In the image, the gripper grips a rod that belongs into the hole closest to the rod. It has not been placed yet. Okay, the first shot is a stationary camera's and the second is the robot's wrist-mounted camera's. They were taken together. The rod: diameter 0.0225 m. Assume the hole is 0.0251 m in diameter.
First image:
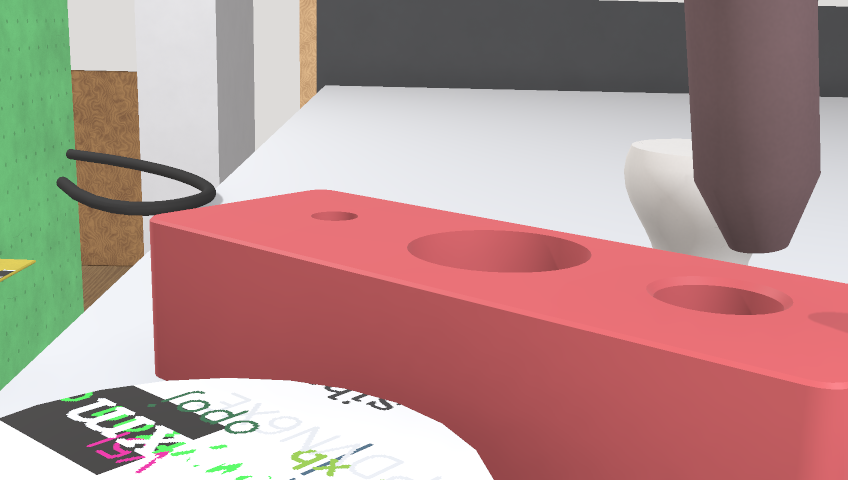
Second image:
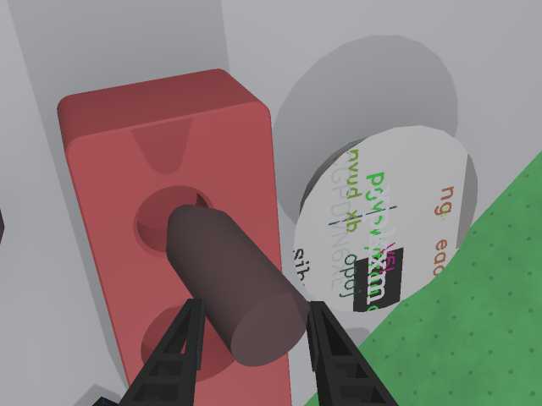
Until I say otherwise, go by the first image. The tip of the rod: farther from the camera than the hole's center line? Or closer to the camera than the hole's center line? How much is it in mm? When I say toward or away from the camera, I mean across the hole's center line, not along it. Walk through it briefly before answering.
The first image: tip at (758, 244), hole at (718, 294)
The second image: tip at (184, 219), hole at (175, 223)
Let g be the gap along the axis, d the offset away from the first image's camera, and s the offset to the right in the first image
s ≈ 6.5 mm
In the first image it looks 10.2 mm out along the axis: 0.97 g + 0.25 d = 10.2
In the second image it looks 3.0 mm across the axis (right is positive): -0.99 d - 0.15 s = 3.0
Solving: g = 11.6 mm, d = -4.0 mm
Answer: 4.0 mm closer

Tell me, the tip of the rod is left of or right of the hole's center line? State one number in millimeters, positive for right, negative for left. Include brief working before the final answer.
Tip at (758, 244), hole at (718, 294)
Gap along the axis ≈ 11.6 mm
Pushed straight in, it lands at (752, 303)
Its miss has a component of 34.9 px right
Scale that way ≈ 5.35 px/mm
Offset = 34.9 / 5.35 = 6.5 mm
Answer: 6.5

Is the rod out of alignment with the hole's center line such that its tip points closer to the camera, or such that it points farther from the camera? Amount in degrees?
6° farther

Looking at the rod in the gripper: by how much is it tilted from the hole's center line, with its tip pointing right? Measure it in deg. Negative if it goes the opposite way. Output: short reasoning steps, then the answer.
Tip at (758, 244)
30 mm back along its center line: (752, 88)
If it were straight, that would be at (774, 85)
The difference has a component of 21.7 px left
At about 5.75 px/mm, that's 21.7 / 5.75 = 3.8 mm
Its rear end leans asin(3.8 / 30) = 7° that way, so its tip points right
Answer: 7
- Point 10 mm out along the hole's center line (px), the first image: (722, 245)
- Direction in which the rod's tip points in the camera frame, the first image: [0.13, 0.95, 0.28]
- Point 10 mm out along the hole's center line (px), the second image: (182, 237)
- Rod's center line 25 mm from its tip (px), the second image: (218, 263)
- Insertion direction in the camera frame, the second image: [-0.37, -0.45, 0.82]
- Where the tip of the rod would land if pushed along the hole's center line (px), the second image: (175, 203)

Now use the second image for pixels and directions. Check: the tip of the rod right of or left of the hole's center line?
Right

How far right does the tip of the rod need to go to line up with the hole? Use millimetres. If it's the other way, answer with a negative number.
-3.1

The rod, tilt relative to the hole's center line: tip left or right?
Left

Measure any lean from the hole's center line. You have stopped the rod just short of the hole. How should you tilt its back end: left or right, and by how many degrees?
Left, 7°
